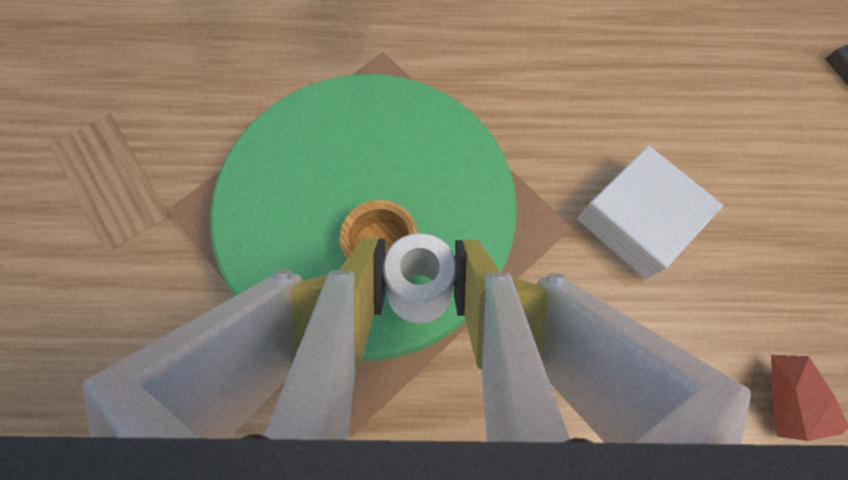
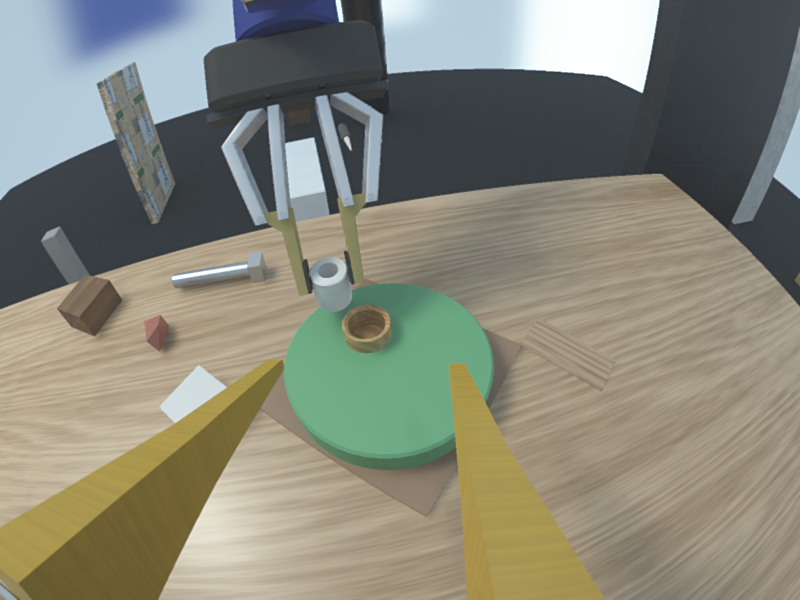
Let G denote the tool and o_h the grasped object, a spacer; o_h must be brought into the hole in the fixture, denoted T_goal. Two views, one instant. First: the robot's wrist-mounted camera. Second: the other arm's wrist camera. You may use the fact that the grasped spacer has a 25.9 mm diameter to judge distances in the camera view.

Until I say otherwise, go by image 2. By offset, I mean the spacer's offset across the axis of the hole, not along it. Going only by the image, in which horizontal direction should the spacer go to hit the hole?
Rightward
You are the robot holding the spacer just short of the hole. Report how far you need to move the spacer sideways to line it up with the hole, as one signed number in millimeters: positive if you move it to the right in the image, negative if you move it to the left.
+19 mm
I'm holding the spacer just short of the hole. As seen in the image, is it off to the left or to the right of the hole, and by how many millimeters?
To the left, 19 mm
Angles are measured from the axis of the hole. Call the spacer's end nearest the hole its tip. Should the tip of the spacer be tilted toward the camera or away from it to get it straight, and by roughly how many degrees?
Toward the camera, 6°
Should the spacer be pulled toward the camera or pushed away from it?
pulled
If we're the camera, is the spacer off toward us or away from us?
away from us
